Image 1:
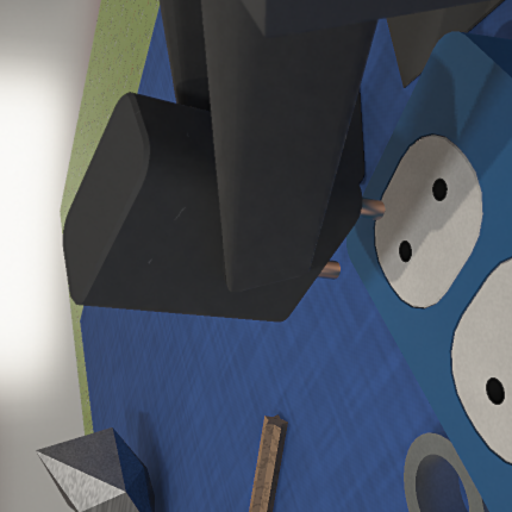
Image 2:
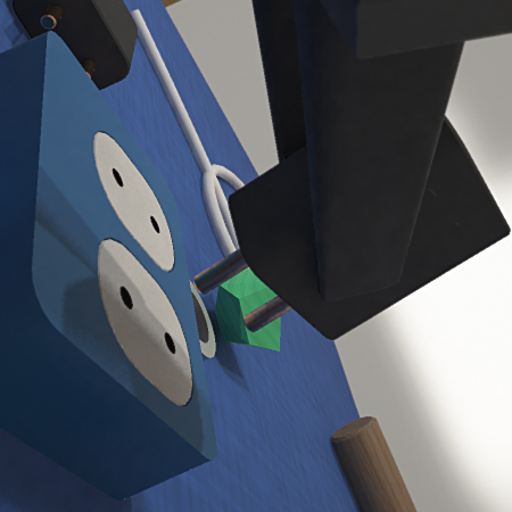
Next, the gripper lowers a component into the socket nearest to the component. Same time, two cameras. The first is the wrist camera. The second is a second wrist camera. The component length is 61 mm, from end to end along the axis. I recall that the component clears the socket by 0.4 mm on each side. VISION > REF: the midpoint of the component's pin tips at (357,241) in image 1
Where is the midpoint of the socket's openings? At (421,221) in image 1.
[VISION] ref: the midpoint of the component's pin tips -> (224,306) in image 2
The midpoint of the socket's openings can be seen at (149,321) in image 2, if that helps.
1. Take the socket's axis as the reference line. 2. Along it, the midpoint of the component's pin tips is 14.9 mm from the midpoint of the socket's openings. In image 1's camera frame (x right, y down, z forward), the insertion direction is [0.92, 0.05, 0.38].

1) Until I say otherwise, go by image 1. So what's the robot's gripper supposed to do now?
Tilt the component's tail end 7 deg toward the bottom of the picture and 8 deg further from the camera, pivoting on its tip. Shift the component 4.7 mm toward the top of the picture and 3.9 mm nearer to the camera. Then push it straight in.
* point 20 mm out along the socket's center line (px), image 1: (346,220)
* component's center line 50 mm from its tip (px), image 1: (155,208)
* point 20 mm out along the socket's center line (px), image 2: (234,283)
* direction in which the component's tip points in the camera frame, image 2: [-0.84, 0.53, 0.12]
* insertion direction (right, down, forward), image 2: [-0.91, 0.41, 0.01]
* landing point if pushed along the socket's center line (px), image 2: (162,334)
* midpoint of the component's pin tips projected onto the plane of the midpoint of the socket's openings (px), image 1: (411,241)

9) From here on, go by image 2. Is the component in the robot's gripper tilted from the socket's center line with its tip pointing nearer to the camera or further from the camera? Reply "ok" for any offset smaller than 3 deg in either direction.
further
